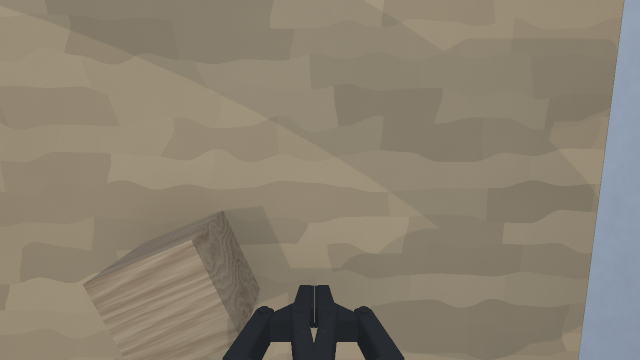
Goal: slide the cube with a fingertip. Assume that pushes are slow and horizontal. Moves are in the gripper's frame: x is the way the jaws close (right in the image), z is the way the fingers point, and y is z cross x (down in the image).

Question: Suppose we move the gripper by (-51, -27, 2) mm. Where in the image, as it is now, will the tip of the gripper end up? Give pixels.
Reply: (211, 242)

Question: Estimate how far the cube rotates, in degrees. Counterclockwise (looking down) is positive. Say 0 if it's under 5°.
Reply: 21
